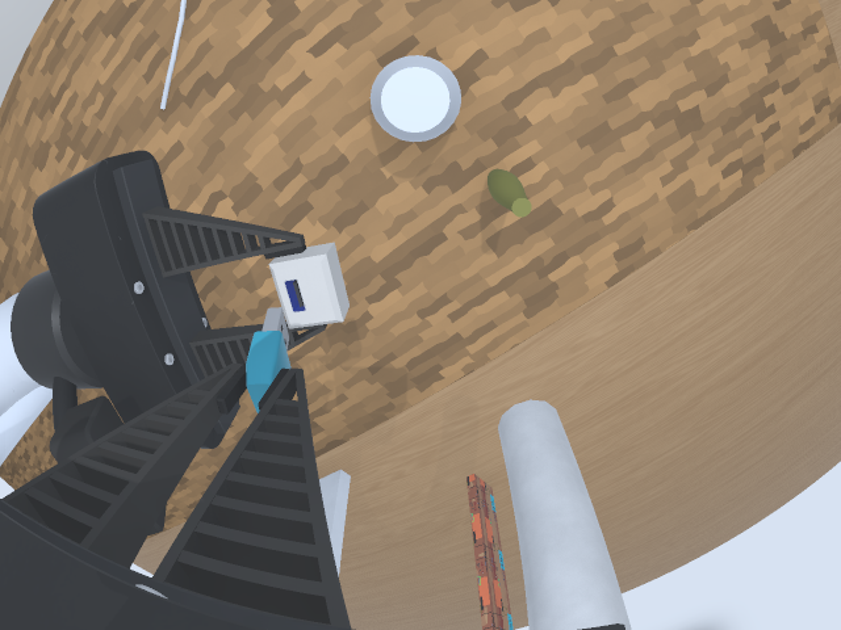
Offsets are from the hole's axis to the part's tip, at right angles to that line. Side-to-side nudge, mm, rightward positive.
-3 mm

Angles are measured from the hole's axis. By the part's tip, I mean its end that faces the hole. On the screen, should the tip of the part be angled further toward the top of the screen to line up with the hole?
No

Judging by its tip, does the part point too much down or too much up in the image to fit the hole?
up

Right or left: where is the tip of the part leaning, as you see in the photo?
left

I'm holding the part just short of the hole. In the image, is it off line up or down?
up

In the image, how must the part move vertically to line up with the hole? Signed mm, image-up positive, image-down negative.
-3 mm

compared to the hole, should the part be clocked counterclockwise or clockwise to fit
counterclockwise

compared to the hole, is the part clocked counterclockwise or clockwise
clockwise
